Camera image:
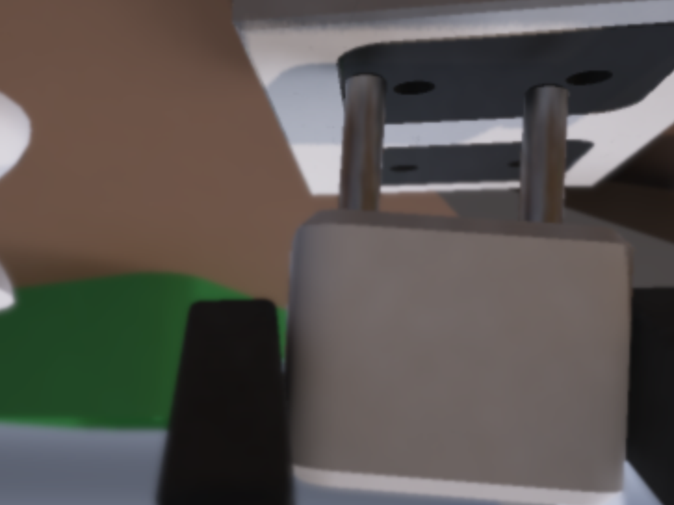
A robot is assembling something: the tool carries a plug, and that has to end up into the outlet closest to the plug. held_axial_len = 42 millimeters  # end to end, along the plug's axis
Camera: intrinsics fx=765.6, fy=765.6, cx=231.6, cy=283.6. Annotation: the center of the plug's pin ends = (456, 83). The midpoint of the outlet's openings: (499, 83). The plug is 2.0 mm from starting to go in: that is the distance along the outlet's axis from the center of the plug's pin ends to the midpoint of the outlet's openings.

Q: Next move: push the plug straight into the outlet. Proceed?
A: No. Swing the plug's back end 4° right, pivoting on its leading end. Turn it 9° counterclockwise, as seen from its back end. Shift the plug 5 mm right and 7 mm away from the camera. Then guide it straight in.
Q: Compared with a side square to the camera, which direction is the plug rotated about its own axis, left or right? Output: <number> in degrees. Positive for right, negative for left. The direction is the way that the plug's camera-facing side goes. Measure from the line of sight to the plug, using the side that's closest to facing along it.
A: 13
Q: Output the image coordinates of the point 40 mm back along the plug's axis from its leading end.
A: (435, 462)
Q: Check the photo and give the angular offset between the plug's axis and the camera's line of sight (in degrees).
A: 71°
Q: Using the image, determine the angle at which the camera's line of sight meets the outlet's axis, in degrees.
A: 72°
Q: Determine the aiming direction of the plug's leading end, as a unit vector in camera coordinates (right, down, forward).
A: [0.07, -1.00, 0.07]
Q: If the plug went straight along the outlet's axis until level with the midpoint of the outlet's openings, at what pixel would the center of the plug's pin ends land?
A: (455, 65)
